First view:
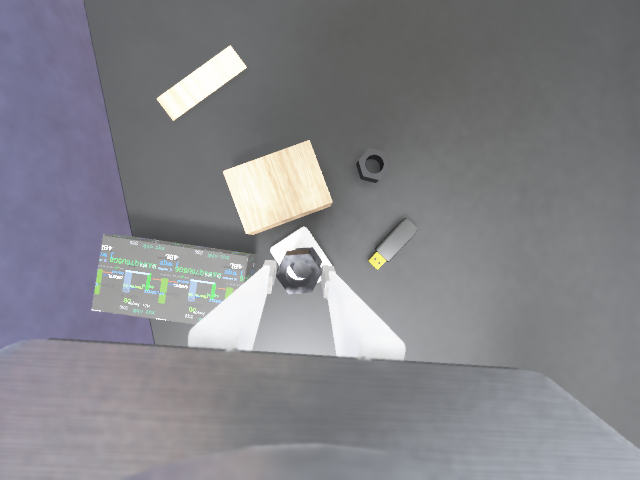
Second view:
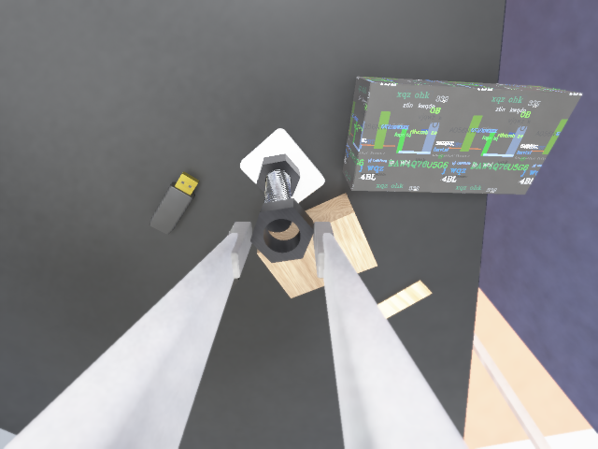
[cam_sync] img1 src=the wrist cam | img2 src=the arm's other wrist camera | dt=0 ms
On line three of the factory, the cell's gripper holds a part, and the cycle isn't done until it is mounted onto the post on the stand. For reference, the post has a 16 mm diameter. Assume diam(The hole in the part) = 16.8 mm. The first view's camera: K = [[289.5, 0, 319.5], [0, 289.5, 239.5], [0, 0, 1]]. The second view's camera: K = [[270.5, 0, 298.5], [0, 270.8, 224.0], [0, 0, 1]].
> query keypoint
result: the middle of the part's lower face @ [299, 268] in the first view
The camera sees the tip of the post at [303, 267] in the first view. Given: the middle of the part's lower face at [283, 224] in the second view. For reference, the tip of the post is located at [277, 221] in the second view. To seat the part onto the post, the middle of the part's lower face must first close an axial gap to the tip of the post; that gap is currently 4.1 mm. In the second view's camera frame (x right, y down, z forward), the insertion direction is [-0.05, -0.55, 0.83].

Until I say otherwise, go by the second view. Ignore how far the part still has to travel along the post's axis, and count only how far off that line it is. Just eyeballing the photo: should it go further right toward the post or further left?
It should go further left.

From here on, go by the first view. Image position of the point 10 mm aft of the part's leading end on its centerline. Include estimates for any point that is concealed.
[299, 272]

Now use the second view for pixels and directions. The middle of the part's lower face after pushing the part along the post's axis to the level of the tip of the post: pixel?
[283, 220]

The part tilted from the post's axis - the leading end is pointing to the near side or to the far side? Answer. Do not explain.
Far side

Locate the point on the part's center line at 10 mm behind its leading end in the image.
[282, 233]

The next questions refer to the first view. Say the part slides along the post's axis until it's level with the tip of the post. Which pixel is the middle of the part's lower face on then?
[299, 267]

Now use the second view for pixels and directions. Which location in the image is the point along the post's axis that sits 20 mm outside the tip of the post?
[276, 245]

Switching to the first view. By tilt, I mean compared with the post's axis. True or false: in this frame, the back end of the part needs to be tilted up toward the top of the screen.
True
